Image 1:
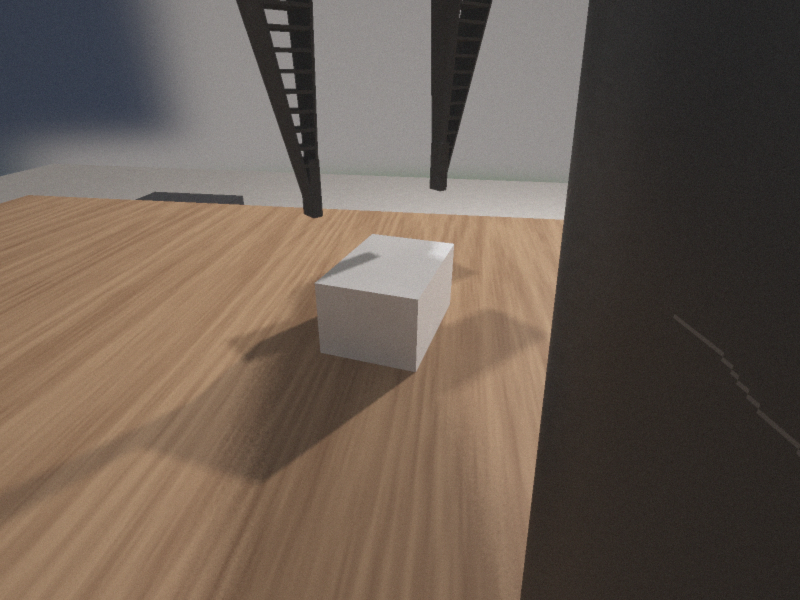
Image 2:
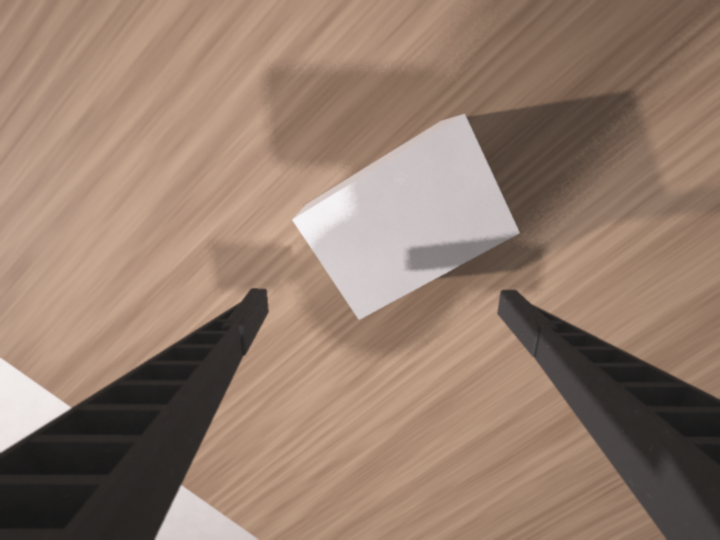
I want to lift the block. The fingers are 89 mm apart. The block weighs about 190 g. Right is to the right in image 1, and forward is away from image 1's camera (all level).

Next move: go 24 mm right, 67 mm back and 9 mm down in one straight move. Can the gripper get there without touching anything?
Yes
